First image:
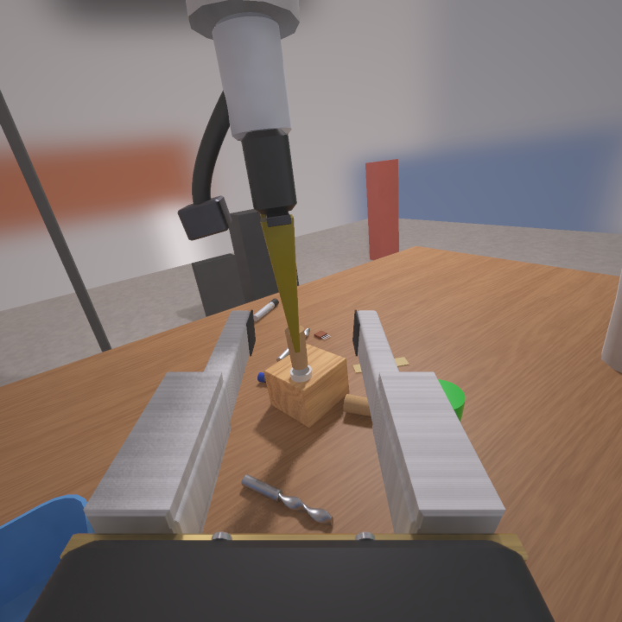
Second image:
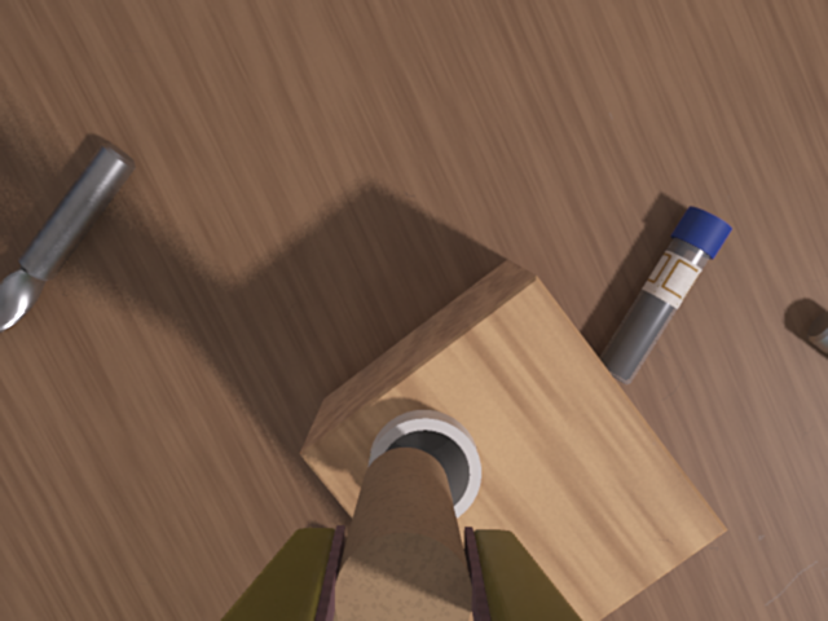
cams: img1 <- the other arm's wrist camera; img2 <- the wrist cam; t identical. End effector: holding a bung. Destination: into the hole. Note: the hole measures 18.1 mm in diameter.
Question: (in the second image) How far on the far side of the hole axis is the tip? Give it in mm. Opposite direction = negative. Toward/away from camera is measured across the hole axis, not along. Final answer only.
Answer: -0.1

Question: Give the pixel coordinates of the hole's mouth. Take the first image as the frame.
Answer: (300, 370)

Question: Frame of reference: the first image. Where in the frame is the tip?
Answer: (300, 365)

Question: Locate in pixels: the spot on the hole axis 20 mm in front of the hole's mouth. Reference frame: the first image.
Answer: (298, 353)

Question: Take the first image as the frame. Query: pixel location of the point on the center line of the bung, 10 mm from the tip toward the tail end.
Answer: (298, 356)

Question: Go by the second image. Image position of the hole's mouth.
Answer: (424, 473)

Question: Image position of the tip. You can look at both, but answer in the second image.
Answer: (405, 489)

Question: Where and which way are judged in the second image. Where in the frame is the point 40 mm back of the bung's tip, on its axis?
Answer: (403, 595)

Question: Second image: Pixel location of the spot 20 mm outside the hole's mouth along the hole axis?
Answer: (426, 513)

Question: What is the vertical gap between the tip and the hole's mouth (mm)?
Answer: 8.6 mm

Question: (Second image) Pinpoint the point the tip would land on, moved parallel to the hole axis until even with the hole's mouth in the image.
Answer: (405, 473)

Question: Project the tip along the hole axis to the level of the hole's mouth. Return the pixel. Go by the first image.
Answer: (301, 372)
